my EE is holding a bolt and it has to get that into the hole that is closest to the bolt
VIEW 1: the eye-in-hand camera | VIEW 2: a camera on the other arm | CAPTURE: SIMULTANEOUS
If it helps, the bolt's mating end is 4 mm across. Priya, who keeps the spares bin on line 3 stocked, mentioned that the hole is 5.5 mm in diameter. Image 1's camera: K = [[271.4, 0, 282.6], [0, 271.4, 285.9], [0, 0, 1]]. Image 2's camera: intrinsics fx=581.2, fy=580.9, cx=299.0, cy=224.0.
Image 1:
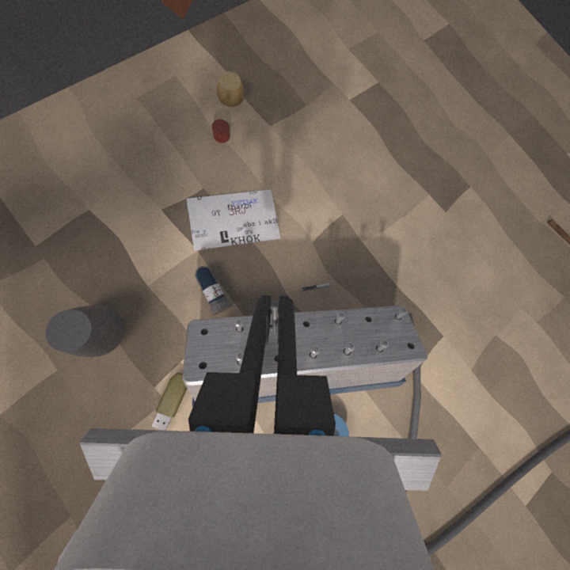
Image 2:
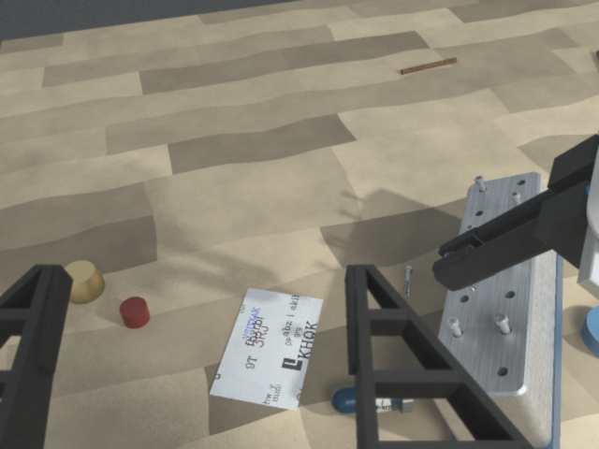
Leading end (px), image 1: [274, 331]
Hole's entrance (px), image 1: [273, 326]
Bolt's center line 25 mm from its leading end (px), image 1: [274, 307]
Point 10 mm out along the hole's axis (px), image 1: [274, 319]
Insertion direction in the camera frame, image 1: [-0.09, 0.61, 0.79]
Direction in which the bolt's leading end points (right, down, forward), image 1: [-0.02, 0.74, 0.67]
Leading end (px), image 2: [474, 288]
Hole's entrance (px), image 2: [464, 298]
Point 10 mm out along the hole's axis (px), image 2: [458, 286]
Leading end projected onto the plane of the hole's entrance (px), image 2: [478, 298]
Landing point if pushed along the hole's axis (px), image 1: [274, 336]
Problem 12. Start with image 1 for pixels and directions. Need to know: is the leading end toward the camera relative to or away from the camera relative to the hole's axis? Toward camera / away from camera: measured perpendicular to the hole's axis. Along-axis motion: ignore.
Toward
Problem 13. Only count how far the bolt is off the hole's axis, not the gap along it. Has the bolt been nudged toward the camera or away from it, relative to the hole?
Toward it
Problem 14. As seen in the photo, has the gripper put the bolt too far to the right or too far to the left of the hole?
It has put it too far to the right.
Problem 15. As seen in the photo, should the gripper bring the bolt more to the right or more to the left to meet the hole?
It should bring it more to the left.
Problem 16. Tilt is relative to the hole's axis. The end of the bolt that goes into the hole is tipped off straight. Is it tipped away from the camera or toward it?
toward
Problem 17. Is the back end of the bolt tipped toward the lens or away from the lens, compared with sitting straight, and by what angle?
Away from the lens, 9.4°
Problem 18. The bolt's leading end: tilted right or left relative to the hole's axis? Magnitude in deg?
Right, 4.8°
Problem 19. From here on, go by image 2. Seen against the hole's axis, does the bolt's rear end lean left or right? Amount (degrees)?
Hard to tell from this view: probably between 18.0° left and 26.0° right. A closer look or another angle would help.
